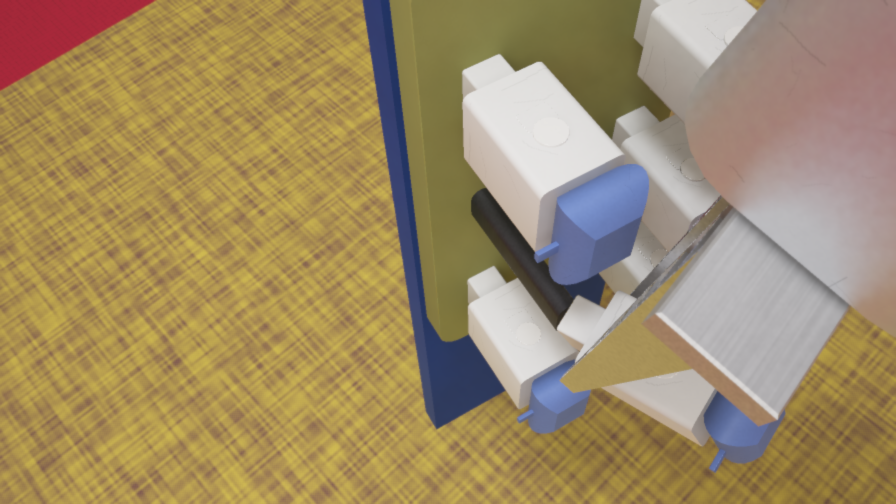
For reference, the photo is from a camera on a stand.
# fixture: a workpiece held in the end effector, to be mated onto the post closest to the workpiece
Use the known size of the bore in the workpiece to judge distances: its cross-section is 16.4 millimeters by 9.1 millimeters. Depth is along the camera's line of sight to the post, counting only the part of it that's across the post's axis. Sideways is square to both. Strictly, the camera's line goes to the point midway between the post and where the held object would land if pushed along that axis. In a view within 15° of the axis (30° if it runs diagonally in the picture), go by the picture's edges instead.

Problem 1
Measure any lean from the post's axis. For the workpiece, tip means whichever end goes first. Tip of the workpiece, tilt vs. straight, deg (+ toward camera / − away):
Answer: -4°
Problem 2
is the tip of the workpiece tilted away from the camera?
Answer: yes
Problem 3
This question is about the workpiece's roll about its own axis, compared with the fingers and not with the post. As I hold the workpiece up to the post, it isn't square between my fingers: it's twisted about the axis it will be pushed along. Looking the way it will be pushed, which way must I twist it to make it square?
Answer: Clockwise
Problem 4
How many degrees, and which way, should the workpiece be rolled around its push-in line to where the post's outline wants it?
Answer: 21° clockwise.
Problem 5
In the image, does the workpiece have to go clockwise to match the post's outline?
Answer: Yes.
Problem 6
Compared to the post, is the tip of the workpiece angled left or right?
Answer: Left.
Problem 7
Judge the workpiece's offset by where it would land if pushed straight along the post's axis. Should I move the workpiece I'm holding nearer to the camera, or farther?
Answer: I should move it farther.
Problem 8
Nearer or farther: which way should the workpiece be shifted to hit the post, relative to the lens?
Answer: Farther
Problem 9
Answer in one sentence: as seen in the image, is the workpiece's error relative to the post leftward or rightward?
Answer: Its error is rightward.
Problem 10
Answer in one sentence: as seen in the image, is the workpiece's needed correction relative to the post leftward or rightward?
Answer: Its needed correction is leftward.
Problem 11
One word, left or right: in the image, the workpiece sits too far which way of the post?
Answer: right
